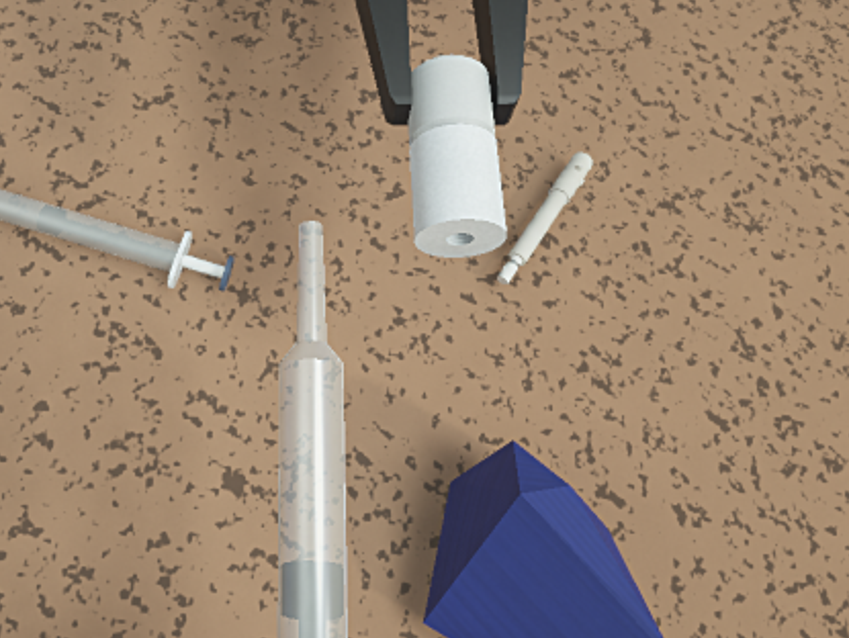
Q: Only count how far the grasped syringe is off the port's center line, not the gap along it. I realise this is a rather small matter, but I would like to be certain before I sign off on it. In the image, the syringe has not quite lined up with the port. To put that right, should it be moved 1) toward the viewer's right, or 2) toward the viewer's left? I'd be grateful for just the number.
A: 1
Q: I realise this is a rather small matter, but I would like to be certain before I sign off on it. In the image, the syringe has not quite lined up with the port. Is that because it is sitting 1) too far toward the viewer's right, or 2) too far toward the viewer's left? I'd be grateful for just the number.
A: 2
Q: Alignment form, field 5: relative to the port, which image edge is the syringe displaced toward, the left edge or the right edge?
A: Left edge
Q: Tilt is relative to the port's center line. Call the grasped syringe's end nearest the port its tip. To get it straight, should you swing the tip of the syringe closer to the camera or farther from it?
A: farther
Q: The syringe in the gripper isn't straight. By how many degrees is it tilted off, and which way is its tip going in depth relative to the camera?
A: 9.2°, tip toward the camera
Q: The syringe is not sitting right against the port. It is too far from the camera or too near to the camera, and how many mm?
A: Too near to the camera, by 21.4 mm.
